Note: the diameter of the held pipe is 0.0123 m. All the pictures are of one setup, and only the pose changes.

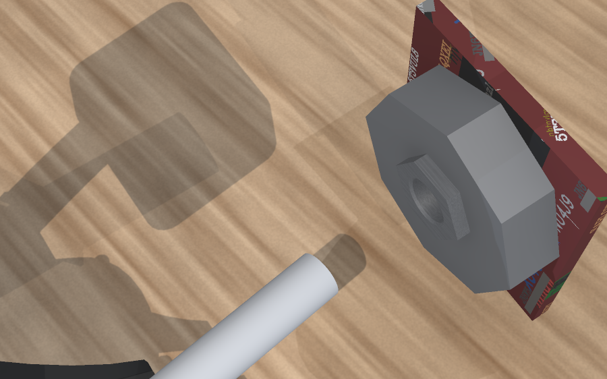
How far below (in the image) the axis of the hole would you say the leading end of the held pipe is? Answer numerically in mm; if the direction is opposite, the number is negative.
1.2

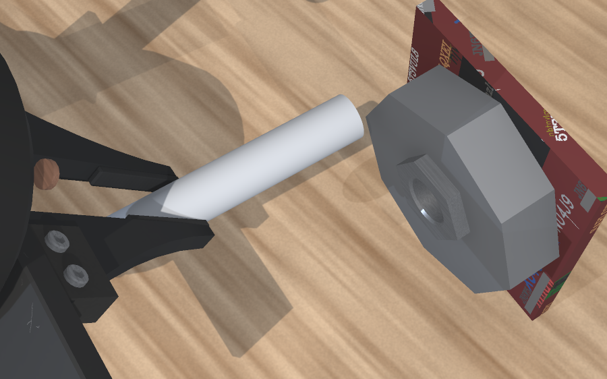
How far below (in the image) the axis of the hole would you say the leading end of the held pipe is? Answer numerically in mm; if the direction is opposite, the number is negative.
-27.9

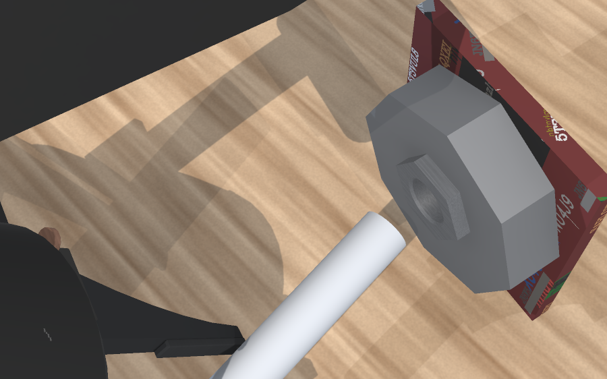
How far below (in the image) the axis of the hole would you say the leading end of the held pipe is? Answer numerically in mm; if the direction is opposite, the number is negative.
0.5
